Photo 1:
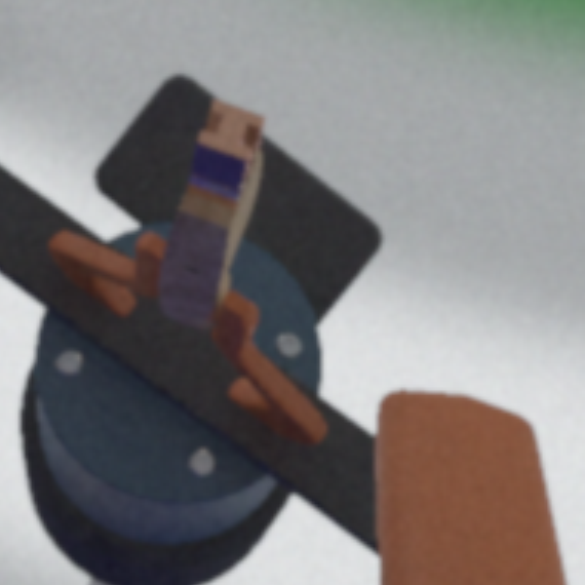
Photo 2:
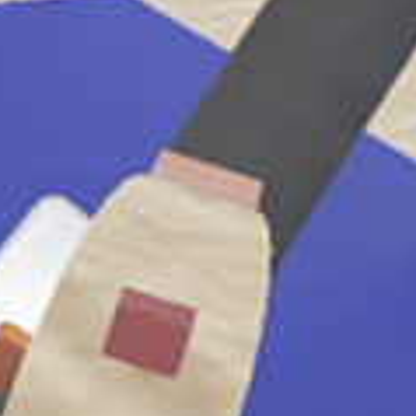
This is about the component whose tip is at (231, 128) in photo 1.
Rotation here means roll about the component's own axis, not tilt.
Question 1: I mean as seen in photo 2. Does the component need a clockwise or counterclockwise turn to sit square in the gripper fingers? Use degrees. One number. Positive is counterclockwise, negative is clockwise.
16
